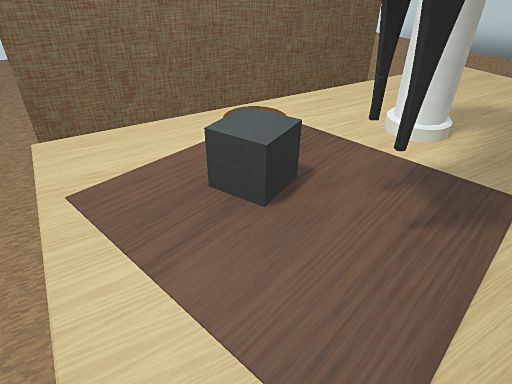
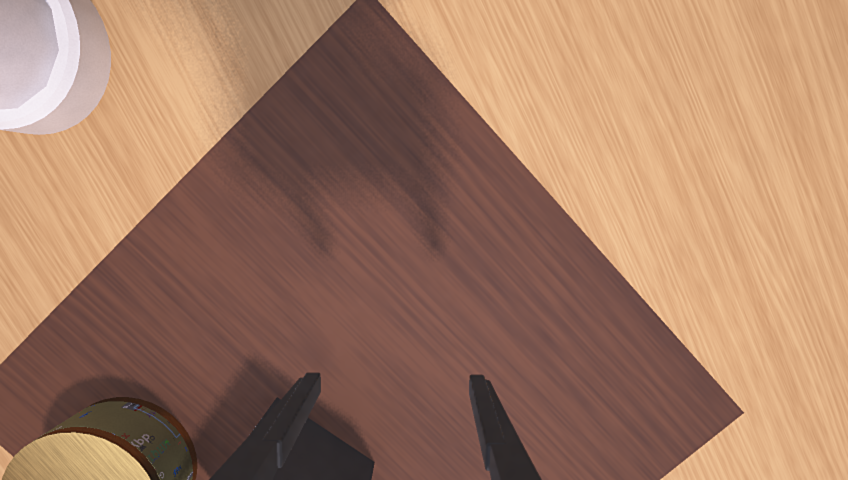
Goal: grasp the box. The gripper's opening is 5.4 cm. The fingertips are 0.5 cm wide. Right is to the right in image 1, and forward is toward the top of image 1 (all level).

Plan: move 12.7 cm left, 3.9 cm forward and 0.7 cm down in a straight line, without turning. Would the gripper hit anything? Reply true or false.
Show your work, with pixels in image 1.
Path of the gripper's tip: (385, 133) to (236, 121)
Height above the table: 8.8 cm to 8.1 cm
Nothing is in the way.
Answer: false
